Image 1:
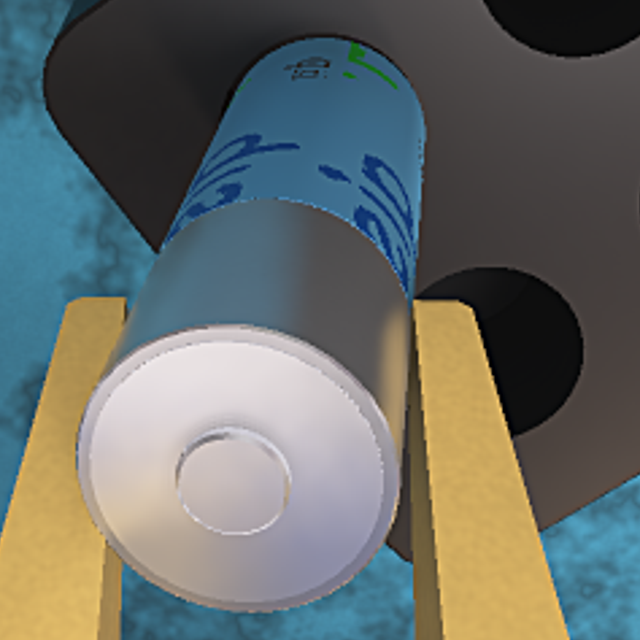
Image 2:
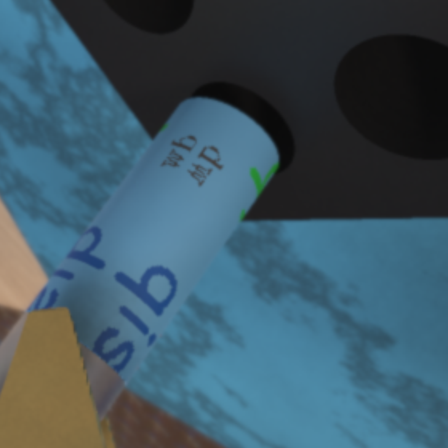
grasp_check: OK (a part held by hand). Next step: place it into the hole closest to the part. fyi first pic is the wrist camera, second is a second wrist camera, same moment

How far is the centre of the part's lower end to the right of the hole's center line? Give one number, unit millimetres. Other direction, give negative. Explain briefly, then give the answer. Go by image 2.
Leading end at [226, 137], hole at [239, 130]
Gap along the axis ≈ 2.9 mm
Pushed straight in, it lands at [235, 127]
Its miss has a component of 5.0 px to the left
Scale that way ≈ 5.49 px/mm
Offset = 5.0 / 5.49 = 0.9 mm
So: -0.9
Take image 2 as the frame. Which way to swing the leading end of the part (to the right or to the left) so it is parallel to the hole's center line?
right
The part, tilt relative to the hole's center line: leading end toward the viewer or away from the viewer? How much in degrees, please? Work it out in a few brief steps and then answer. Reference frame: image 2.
Leading end at [226, 137]
30 mm back along its center line: [133, 267]
If it were straight, that would be at [129, 255]
The difference has a component of 7.4 px away from the viewer
At about 2.25 px/mm, that's 7.4 / 2.25 = 3.3 mm
Its rear end leans asin(3.3 / 30) = 6° that way, so its leading end points toward the viewer
So: toward, 6°
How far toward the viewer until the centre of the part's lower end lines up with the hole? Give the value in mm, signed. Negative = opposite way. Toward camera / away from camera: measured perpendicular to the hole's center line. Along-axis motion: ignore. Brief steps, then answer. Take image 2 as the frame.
Image 2: leading end at [226, 137], hole at [239, 130]
Image 1: leading end at [325, 132], hole at [320, 131]
Let g be the gap along the axis, d the offset away from image 2's camera, and s the offset to the right in image 2
s ≈ -0.9 mm
In image 2 it looks 2.3 mm out along the axis: 0.81 g + 0.59 d = 2.3
In image 1 it looks 0.6 mm across the axis (right is positive): -0.83 d - 0.56 s = 0.6
Solving: g = 2.9 mm, d = -0.1 mm
So: -0.1
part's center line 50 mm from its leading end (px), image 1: [271, 338]
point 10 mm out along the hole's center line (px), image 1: [324, 161]
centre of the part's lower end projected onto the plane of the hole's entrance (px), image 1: [324, 124]
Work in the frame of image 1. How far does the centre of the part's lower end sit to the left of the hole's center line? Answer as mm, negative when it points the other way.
-0.6
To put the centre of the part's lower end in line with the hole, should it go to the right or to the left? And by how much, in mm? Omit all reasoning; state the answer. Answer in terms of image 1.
left, 0.6 mm
